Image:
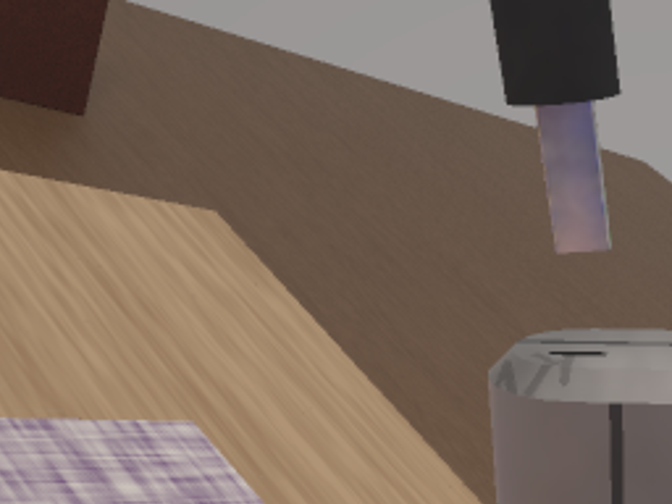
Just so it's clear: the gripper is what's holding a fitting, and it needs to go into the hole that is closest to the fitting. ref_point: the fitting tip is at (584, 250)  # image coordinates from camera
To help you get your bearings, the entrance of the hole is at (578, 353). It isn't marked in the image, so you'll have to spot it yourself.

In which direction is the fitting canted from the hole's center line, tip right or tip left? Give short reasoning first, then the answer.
Tip at (584, 250)
10 mm back along its center line: (560, 74)
If it were straight, that would be at (578, 73)
The difference has a component of 18.9 px left
At about 17.42 px/mm, that's 18.9 / 17.42 = 1.1 mm
Its tail end leans asin(1.1 / 10) = 6° that way, so its tip points right
Final answer: Right

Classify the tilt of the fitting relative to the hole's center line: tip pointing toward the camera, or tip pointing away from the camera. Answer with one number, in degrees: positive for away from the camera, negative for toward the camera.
3

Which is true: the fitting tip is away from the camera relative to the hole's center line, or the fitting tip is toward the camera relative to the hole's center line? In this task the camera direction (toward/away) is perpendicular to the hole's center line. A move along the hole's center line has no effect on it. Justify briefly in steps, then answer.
Tip at (584, 250), hole at (578, 353)
Gap along the axis ≈ 7.2 mm
Pushed straight in, it lands at (587, 364)
Its miss has a component of 11.4 px toward the camera
Scale that way ≈ 4.08 px/mm
Offset = 11.4 / 4.08 = 2.8 mm
Final answer: Toward
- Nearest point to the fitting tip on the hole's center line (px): (574, 242)
